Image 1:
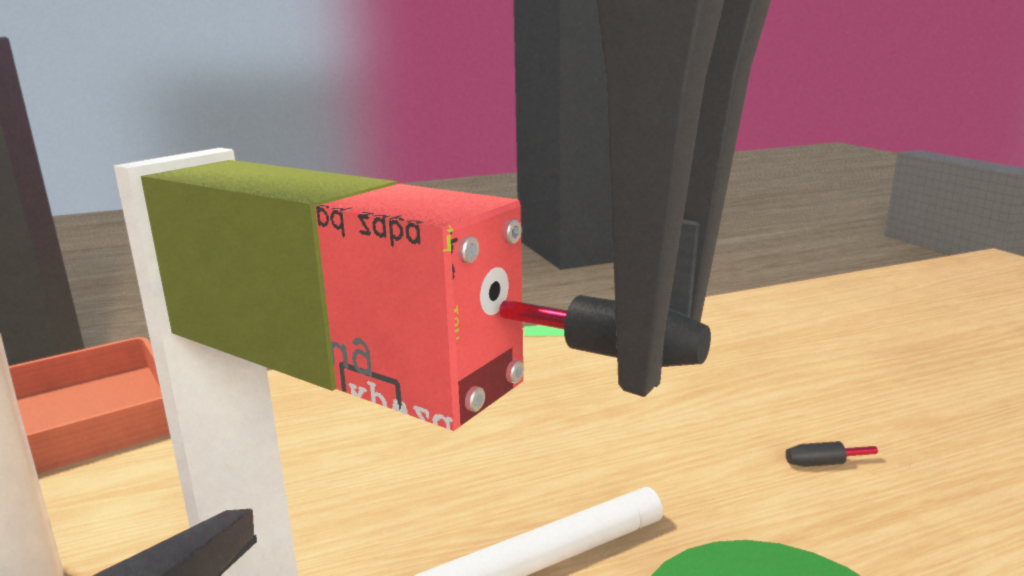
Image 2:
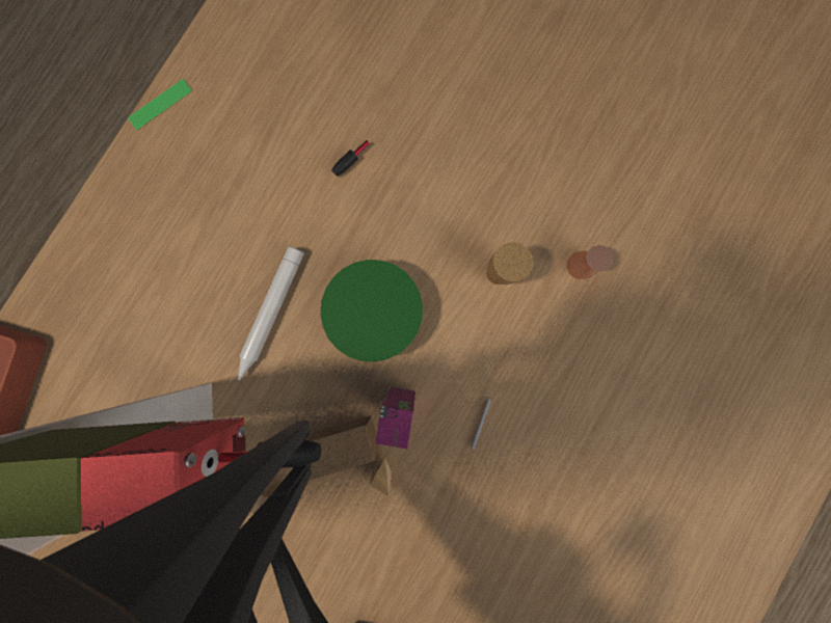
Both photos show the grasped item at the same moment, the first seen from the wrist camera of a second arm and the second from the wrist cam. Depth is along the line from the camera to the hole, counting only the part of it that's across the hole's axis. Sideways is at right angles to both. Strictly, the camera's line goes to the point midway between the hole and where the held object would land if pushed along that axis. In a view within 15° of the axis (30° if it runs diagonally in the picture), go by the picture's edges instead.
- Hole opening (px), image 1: (494, 291)
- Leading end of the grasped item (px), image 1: (502, 308)
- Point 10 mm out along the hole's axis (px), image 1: (534, 299)
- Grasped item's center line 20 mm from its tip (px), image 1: (586, 323)
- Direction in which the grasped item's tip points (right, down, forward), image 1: [-0.83, -0.13, 0.54]
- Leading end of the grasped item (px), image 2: (219, 457)
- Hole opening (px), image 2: (210, 462)
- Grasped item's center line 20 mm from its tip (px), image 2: (264, 455)
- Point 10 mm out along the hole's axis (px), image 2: (233, 461)
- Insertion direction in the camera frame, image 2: [-1.00, 0.08, 0.02]
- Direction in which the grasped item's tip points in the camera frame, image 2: [-0.99, 0.09, 0.06]
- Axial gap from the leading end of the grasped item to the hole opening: 1.7 mm
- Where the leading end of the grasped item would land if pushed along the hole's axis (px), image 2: (216, 458)
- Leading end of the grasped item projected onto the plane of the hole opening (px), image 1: (496, 307)

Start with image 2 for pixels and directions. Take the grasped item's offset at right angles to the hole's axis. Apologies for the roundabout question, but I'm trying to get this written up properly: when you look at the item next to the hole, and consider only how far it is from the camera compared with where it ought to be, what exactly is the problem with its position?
It's too far from the camera

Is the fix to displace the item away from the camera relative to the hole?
No

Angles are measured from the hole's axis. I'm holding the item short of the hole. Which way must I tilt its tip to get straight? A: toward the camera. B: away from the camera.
A
